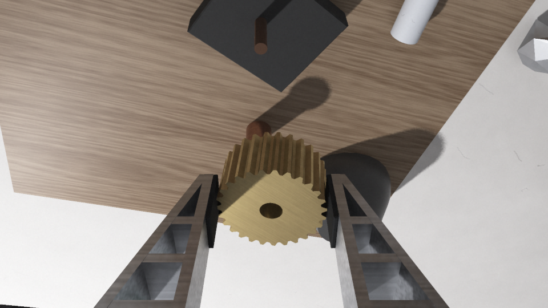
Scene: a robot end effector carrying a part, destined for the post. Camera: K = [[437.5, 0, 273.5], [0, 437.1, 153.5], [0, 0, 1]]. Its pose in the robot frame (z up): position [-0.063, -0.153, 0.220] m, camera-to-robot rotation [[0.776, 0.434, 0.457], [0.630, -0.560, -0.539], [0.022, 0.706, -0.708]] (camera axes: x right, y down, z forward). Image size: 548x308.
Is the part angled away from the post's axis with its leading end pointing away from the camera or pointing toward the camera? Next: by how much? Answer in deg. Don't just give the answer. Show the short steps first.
Leading end at (274, 171)
10 mm back along its center line: (272, 192)
If it were straight, that would be at (275, 193)
The difference has a component of 1.5 px toward the camera
At about 1.92 px/mm, that's 1.5 / 1.92 = 0.8 mm
Its back end leans asin(0.8 / 10) = 5° that way, so its leading end points away from the camera
Answer: Away, 5 deg
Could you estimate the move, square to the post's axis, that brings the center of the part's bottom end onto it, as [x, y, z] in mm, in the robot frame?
[-6.0, -0.3, 0.0]
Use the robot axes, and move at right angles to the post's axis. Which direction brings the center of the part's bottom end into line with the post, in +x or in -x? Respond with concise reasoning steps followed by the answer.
Move right ≈ -4.8 mm, along [0.78, 0.63, 0.00]
Move away from the camera ≈ -3.6 mm, along [0.63, -0.78, 0.00]
x: -4.8 × 0.78 + -3.6 × 0.63 = -6.0 mm
Answer: -x
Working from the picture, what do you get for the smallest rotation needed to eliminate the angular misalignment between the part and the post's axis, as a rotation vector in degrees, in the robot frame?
[0, 7, 0]
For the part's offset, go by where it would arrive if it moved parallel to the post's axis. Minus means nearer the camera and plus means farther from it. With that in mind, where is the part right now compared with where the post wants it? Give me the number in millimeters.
+3.6 mm
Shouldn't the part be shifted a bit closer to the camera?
Yes
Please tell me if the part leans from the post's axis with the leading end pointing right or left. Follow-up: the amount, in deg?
Right, 5 deg
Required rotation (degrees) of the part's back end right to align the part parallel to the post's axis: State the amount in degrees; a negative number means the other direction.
5
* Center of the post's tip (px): (260, 48)
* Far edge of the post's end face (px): (260, 54)
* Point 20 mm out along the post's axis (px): (260, 73)
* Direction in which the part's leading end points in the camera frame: [0.07, -0.65, 0.76]
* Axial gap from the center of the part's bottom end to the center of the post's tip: 75.5 mm
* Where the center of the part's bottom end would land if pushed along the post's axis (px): (271, 55)
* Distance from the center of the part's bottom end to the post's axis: 6.0 mm
